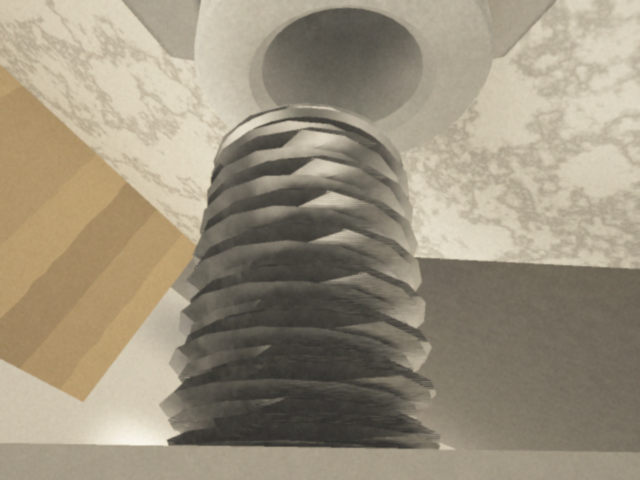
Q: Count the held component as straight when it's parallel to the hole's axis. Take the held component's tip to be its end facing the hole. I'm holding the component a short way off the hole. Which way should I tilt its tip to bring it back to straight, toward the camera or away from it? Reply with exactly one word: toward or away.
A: toward

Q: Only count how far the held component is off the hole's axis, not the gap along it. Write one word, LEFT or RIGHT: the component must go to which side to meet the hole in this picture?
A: RIGHT

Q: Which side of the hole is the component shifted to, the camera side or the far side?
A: The camera side, 4.9 mm.

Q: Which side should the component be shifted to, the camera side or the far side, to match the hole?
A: The far side, 4.9 mm.
